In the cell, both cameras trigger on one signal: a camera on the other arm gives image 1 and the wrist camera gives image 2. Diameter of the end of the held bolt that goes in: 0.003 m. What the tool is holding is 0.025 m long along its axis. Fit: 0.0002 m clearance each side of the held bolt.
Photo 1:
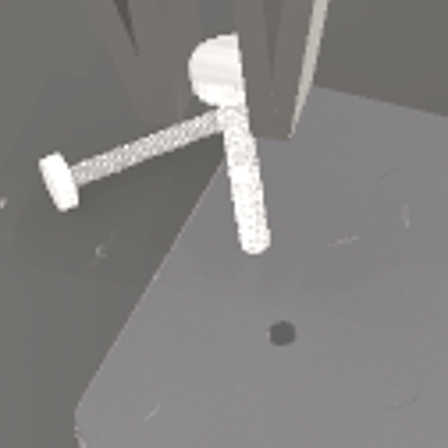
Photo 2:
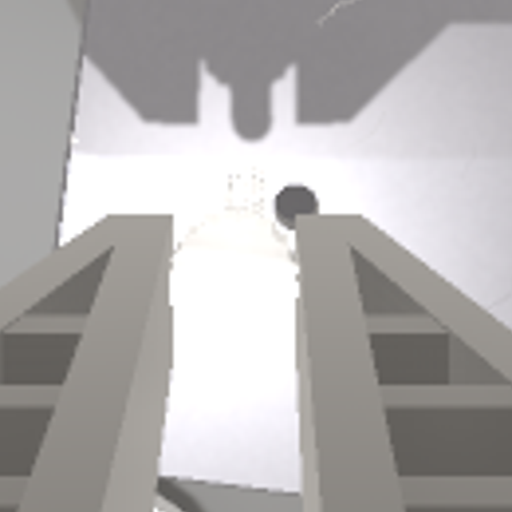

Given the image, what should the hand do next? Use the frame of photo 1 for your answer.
Move the held bolt 2 mm right and 5 mm to the near side. Then push it straight in.

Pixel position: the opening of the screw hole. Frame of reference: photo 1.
(282, 333)

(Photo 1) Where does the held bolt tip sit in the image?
(255, 243)

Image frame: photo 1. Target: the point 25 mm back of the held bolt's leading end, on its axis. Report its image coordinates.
(227, 61)

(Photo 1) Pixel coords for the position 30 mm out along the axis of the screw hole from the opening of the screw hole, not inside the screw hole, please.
(261, 133)

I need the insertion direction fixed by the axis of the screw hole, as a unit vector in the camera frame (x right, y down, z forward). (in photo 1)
[0.08, 0.59, 0.81]

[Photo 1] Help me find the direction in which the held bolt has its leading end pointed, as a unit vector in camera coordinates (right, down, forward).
[0.11, 0.59, 0.80]

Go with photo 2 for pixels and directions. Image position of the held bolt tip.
(249, 185)

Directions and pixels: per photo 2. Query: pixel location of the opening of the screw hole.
(295, 207)

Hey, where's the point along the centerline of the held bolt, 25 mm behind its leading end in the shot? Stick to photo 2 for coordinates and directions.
(233, 283)

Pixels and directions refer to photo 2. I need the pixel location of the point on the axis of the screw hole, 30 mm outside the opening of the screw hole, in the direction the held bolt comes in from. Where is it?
(304, 325)

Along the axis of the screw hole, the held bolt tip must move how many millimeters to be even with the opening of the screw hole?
10 mm

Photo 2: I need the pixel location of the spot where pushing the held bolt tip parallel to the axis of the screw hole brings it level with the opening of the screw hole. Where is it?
(250, 156)

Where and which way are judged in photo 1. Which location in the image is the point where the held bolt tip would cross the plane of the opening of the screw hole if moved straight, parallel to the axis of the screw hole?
(262, 303)
